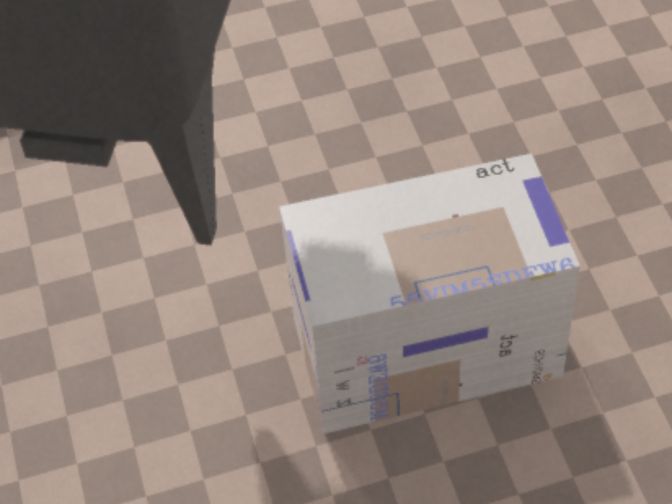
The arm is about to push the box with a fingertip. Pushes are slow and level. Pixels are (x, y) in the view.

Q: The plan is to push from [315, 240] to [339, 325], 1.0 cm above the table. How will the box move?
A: It slides, and turns counterclockwise by about 25° (seen from above).

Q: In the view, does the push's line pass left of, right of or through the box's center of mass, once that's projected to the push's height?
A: Left of it

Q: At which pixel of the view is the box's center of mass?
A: [426, 295]

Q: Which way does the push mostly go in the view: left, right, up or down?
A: down
